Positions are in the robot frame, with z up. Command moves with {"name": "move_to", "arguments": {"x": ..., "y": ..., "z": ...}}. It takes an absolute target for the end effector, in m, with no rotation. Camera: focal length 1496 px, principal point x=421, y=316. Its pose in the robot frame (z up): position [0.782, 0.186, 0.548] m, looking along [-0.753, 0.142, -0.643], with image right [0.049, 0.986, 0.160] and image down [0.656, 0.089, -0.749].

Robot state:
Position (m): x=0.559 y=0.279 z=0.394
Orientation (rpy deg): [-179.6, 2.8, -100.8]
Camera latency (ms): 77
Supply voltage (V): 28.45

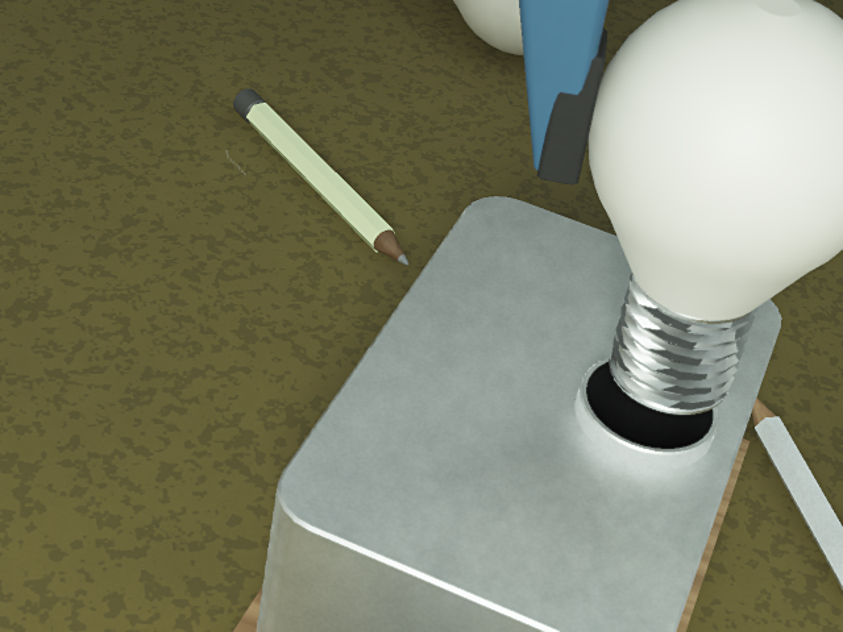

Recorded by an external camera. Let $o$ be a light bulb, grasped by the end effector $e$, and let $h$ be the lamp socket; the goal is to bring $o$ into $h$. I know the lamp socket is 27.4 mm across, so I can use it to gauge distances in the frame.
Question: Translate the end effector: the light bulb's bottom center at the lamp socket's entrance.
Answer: {"name": "move_to", "arguments": {"x": 0.558, "y": 0.277, "z": 0.386}}
